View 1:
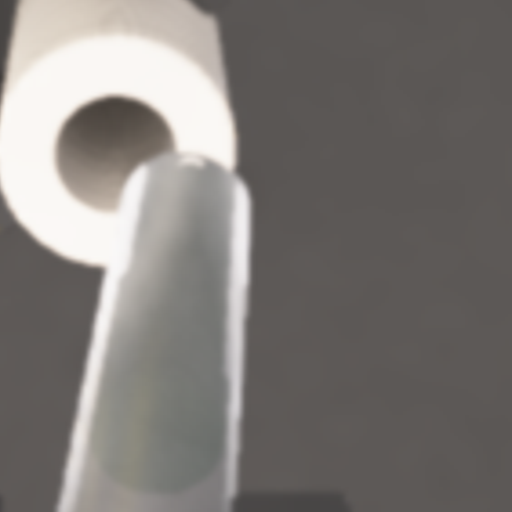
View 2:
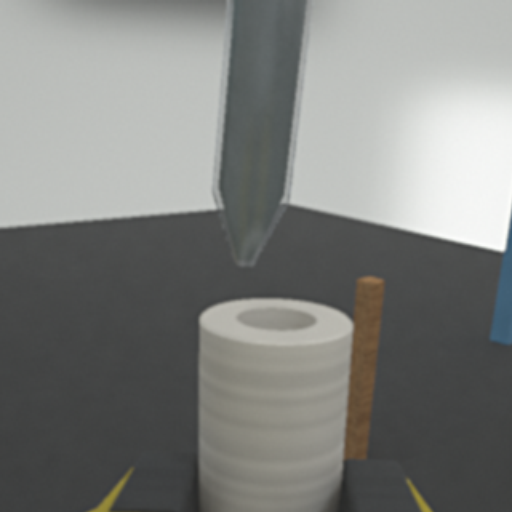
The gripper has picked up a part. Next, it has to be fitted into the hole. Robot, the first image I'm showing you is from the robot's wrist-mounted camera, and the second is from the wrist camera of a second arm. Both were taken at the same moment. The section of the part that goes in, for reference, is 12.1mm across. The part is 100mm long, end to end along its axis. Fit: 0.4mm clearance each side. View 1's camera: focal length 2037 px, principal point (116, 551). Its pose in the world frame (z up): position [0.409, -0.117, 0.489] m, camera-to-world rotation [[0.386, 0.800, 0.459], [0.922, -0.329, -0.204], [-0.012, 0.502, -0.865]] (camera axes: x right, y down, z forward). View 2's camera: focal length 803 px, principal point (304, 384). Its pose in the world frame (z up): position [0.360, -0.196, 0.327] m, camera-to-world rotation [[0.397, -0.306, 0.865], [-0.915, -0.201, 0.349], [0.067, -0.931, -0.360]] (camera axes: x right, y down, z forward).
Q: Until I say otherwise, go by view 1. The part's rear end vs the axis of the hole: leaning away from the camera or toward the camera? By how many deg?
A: 2° away
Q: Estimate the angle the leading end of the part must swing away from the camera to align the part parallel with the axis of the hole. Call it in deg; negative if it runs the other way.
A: 2
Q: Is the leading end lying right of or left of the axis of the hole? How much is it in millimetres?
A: 7.3 mm right
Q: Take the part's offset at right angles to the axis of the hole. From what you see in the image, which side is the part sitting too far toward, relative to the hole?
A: The right
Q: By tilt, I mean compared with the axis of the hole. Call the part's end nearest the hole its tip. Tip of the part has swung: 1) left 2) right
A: 2
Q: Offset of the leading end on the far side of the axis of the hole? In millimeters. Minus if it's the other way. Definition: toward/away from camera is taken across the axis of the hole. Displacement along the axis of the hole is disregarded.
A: -0.5
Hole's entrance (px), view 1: (115, 155)
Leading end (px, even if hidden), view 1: (190, 171)
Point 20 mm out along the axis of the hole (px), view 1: (115, 224)
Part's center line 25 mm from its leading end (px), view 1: (177, 273)
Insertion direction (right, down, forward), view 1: [0.00, -0.49, 0.87]
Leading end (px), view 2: (244, 264)
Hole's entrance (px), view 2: (276, 318)
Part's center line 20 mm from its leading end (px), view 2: (257, 134)
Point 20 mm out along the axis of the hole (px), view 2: (281, 189)
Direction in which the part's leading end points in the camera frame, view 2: [-0.13, 0.91, 0.39]
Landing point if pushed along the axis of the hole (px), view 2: (242, 308)
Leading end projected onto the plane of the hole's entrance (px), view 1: (187, 147)
